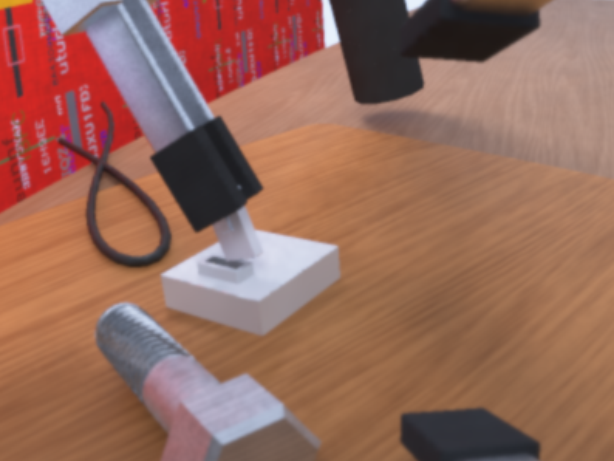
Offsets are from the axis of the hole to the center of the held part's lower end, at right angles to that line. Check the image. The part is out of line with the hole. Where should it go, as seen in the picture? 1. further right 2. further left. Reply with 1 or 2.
2
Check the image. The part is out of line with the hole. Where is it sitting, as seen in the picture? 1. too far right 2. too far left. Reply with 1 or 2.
1
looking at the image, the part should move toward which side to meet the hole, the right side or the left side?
the left side
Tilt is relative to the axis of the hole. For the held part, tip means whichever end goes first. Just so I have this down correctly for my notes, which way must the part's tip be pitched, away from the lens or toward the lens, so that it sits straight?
Away
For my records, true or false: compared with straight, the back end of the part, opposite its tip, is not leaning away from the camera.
False
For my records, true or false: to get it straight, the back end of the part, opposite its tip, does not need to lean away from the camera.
True
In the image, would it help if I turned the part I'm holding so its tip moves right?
No
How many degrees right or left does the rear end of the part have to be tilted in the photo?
14.8° right.
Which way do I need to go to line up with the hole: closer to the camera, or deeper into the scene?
Deeper into the scene.
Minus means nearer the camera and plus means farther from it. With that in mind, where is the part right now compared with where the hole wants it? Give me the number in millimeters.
-3.2 mm
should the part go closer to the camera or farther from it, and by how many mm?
farther from the camera, 3.2 mm
